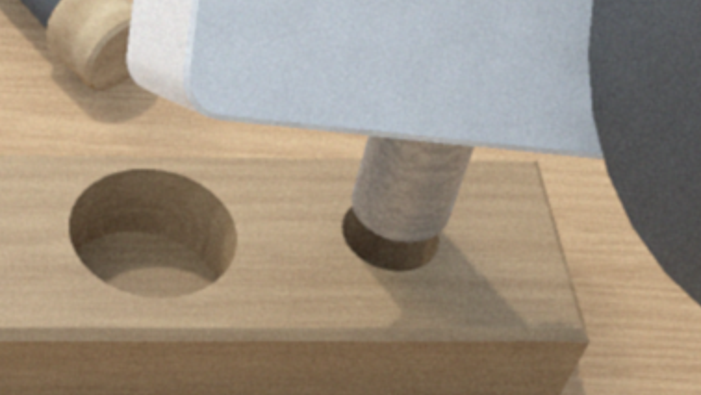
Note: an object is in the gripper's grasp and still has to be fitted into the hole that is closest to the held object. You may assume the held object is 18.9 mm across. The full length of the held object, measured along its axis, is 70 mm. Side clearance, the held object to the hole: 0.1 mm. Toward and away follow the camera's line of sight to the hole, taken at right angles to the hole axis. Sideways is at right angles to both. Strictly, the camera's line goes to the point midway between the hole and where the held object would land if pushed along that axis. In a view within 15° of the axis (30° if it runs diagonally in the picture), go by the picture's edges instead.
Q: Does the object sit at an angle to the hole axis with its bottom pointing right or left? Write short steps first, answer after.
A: Bottom at (400, 204)
10 mm back along its center line: (412, 167)
If it were straight, that would be at (414, 168)
The difference has a component of 2.1 px left
At about 5.45 px/mm, that's 2.1 / 5.45 = 0.4 mm
Its rear end leans asin(0.4 / 10) = 2° that way, so its bottom points right
So: Right
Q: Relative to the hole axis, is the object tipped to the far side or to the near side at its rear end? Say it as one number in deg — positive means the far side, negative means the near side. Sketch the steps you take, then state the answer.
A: If it were straight, the object would be seen about 45° from end-on
It's seen about 46° from end-on
Its rear end leans 46 - 45 = 1° to the far side, so its bottom points to the near side
So: 1
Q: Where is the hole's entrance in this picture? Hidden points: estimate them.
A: (390, 233)
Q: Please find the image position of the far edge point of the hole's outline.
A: (402, 199)
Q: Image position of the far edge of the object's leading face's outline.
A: (413, 172)
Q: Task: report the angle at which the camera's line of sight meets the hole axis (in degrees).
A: 44
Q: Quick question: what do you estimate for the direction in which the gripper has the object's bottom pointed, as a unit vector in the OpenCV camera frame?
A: [-0.05, 0.57, 0.82]
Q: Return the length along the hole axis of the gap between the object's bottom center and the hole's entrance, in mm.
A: 8.1
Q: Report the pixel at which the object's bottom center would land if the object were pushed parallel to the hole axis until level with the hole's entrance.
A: (390, 232)
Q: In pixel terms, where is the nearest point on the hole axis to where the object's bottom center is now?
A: (401, 205)
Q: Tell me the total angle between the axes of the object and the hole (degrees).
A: 2
